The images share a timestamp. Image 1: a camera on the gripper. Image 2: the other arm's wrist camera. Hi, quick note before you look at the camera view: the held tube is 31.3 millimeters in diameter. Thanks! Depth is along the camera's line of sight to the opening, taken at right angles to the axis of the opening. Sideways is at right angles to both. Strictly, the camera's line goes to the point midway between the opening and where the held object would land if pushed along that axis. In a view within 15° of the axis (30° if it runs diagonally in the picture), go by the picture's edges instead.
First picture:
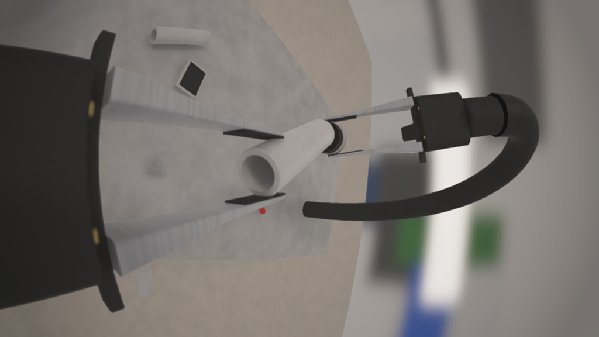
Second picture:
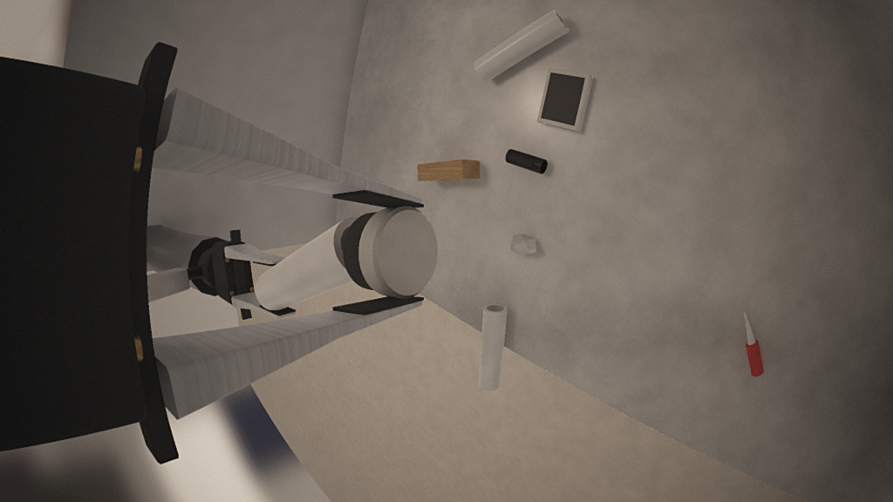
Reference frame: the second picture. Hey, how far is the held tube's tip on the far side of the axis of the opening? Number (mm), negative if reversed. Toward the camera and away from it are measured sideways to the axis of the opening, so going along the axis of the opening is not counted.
+0.8

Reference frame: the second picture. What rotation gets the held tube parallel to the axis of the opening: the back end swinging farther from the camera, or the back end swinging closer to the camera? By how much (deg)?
Closer, 2°

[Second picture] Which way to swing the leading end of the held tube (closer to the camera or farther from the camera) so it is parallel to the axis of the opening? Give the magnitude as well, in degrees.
Farther, 2°

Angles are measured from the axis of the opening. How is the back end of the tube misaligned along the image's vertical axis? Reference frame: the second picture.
Tilted down

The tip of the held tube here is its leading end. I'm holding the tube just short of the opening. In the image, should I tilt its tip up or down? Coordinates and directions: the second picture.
Down

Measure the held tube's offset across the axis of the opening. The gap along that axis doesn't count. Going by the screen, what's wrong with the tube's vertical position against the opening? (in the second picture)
It's high

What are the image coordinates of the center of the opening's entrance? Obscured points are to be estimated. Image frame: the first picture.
(324, 136)

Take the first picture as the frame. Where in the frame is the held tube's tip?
(320, 133)

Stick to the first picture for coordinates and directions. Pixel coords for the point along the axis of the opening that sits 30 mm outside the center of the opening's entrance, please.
(315, 133)

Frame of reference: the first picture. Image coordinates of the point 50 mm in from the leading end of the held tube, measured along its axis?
(302, 144)

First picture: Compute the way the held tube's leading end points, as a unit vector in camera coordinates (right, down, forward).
[0.38, -0.32, 0.87]

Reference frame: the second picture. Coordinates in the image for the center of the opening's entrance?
(374, 251)

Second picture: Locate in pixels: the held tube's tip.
(360, 246)

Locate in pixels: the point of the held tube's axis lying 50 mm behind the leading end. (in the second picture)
(313, 269)

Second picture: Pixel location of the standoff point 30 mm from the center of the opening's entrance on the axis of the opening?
(338, 249)

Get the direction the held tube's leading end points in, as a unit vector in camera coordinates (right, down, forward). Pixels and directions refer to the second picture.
[0.75, -0.27, -0.60]

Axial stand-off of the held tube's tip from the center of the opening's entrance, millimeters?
12.0 mm

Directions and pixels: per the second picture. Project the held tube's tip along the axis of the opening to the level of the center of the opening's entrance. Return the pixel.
(375, 246)

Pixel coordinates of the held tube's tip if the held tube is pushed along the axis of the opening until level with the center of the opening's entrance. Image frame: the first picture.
(323, 135)
